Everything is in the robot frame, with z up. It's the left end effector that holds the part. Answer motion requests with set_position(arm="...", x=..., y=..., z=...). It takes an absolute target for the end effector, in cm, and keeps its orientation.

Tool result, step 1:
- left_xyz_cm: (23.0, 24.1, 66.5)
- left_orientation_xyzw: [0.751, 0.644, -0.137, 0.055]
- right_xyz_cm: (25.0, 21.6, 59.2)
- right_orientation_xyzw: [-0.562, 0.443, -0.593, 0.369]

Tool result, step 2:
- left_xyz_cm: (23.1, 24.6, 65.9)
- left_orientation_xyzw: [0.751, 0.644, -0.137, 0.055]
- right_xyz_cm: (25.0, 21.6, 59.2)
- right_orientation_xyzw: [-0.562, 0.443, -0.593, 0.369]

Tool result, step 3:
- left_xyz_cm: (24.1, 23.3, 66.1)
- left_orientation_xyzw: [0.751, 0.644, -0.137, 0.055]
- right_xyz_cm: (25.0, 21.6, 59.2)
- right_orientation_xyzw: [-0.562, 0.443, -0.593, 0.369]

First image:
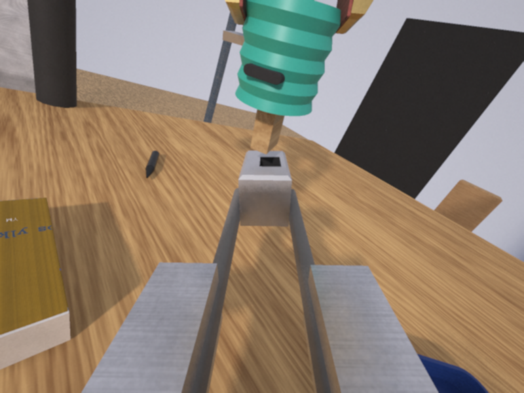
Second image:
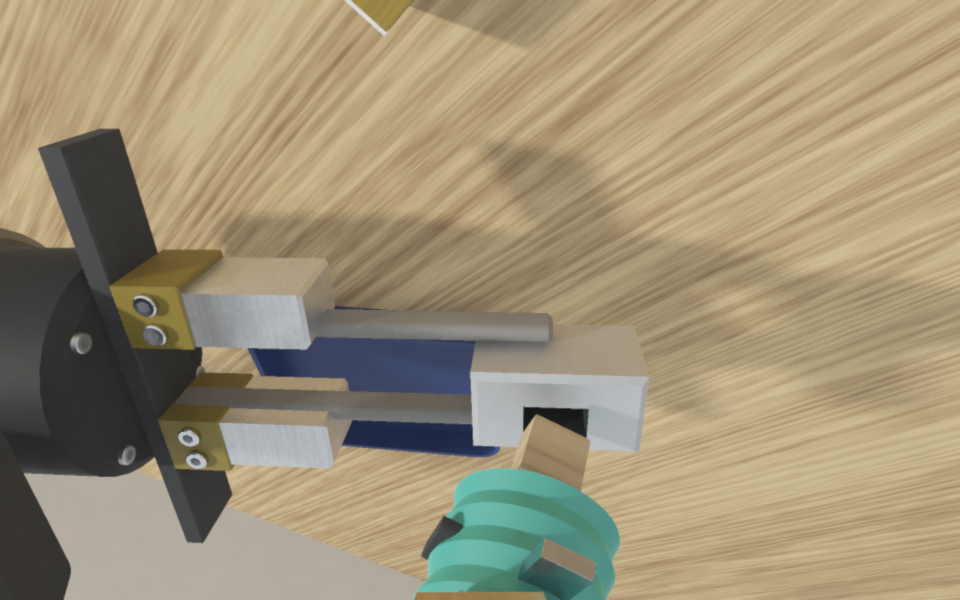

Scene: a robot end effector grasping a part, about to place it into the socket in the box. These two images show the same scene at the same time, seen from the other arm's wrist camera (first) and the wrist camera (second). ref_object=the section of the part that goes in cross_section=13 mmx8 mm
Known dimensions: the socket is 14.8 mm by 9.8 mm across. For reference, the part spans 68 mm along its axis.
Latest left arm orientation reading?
[0.751, 0.644, -0.137, 0.055]
